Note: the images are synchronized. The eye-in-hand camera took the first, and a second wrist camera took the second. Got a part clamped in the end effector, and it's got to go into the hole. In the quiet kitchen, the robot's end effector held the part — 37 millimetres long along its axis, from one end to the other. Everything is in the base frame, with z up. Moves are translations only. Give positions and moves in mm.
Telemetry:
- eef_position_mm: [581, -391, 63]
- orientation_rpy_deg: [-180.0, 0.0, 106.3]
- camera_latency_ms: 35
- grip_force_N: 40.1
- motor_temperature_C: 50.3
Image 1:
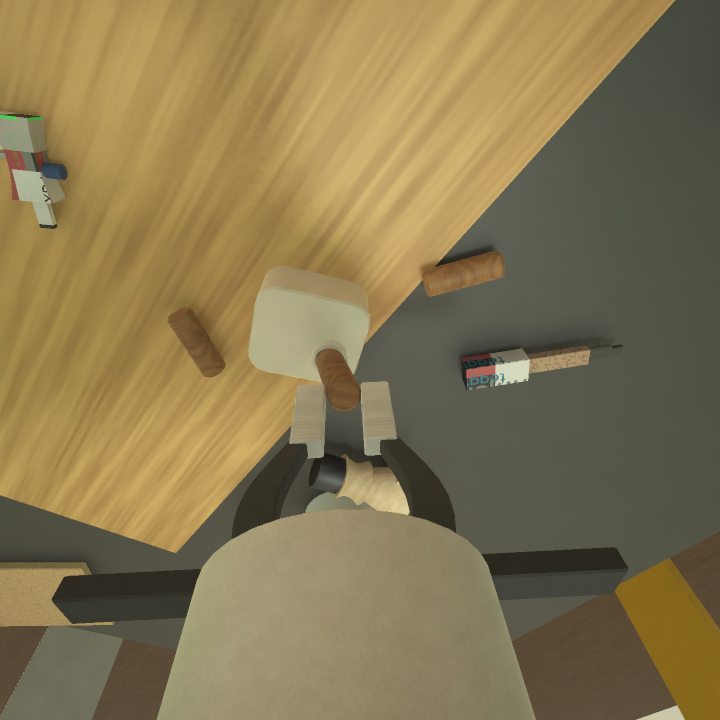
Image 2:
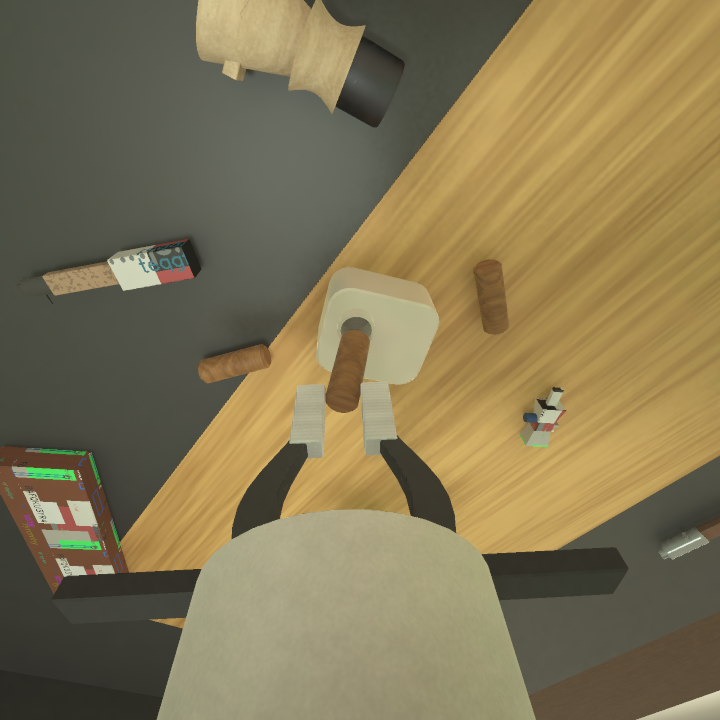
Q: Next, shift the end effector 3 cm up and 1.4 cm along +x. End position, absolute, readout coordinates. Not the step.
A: [595, -391, 93]

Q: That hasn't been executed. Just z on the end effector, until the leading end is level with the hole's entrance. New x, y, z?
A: [581, -391, 59]
